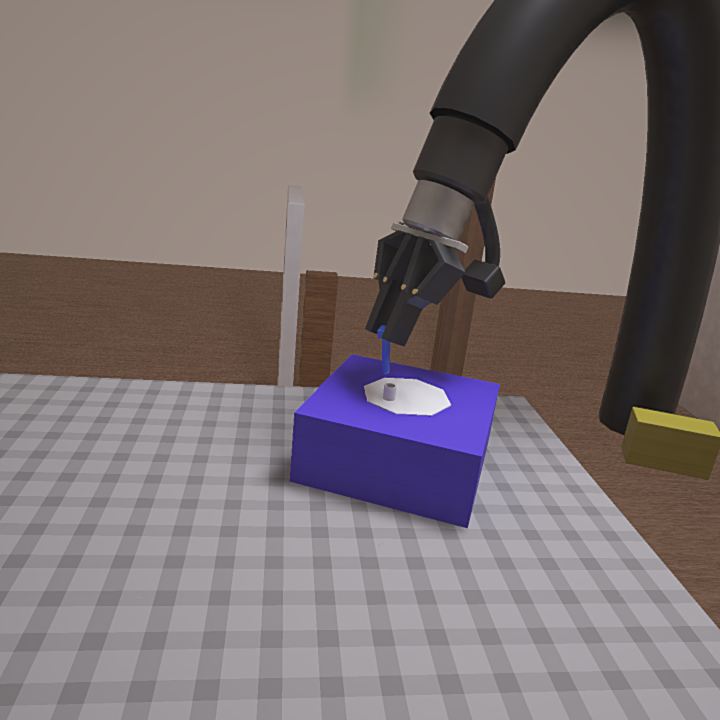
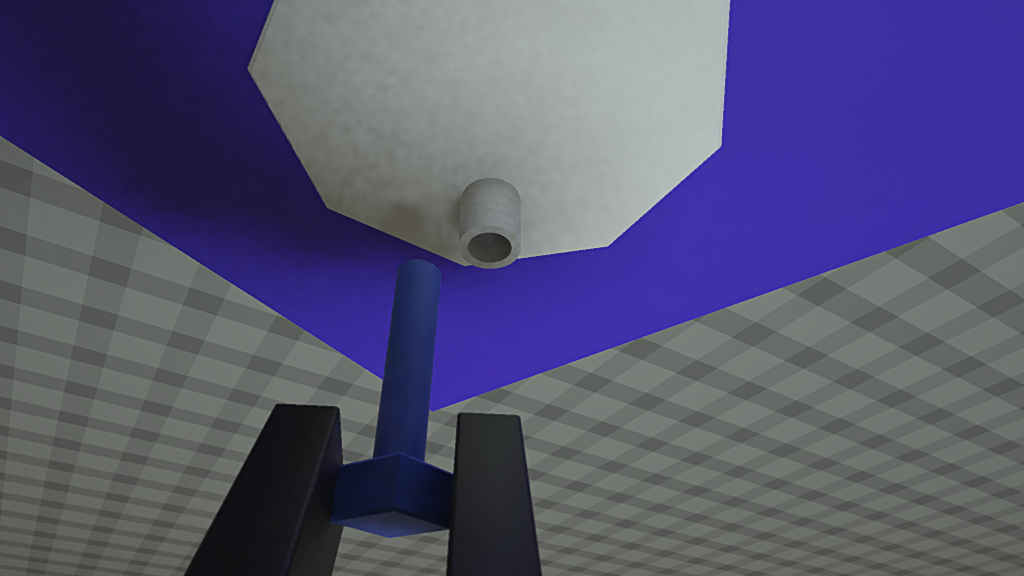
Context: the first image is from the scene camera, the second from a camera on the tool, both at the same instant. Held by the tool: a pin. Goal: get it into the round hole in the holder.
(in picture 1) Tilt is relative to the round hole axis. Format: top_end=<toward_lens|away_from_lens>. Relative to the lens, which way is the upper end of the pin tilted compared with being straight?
top_end=toward_lens
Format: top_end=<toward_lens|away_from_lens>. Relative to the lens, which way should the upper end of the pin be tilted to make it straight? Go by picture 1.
top_end=away_from_lens
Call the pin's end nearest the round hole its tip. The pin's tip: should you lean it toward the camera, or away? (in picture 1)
toward
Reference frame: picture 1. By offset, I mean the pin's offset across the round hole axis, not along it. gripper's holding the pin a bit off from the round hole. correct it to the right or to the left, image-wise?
to the right
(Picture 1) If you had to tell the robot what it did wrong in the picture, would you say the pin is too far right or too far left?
I'd say it's too far left.
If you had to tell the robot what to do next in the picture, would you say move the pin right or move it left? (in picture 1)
I'd say move it right.
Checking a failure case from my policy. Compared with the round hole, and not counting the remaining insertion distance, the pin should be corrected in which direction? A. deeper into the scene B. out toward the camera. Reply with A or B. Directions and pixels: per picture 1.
B
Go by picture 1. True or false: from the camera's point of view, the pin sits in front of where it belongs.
False
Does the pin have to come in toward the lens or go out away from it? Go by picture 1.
in
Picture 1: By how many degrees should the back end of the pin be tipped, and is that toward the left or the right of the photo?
6°, toward the right.
